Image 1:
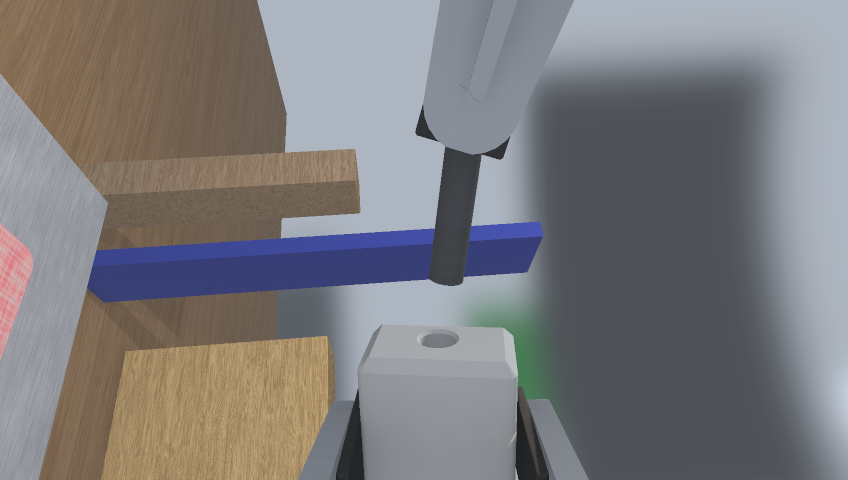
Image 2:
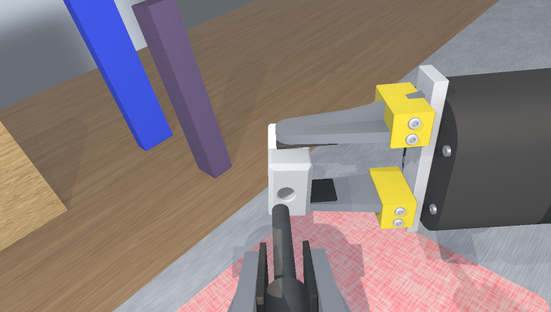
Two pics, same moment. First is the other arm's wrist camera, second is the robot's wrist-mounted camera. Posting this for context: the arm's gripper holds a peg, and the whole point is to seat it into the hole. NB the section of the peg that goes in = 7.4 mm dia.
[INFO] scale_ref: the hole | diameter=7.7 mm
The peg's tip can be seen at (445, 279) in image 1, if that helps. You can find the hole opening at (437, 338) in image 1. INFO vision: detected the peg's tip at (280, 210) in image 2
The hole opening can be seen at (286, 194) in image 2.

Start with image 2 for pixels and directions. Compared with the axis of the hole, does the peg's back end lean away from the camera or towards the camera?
Towards
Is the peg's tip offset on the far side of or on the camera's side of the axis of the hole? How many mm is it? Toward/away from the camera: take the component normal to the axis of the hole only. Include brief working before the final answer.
Image 2: tip at (280, 210), hole at (286, 194)
Image 1: tip at (445, 279), hole at (437, 338)
Let g be the gap along the axis, d the offset away from image 2's camera, and s the offset to the right in image 2
s ≈ -3.0 mm
In image 2 it looks 6.7 mm out along the axis: 0.66 g + 0.75 d + 0.01 s = 6.7
In image 1 it looks 12.4 mm out along the axis: 0.9 g + 0.01 d - 0.44 s = 12.4
Solving: g = 12.3 mm, d = -1.9 mm
=> Camera's side, 1.9 mm
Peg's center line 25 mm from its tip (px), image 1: (461, 163)
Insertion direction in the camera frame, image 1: [0.03, 0.96, 0.27]
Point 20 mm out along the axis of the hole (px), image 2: (288, 226)
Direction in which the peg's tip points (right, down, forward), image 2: [-0.01, -0.44, 0.90]
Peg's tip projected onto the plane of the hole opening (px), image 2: (279, 192)
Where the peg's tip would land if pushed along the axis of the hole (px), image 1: (446, 332)
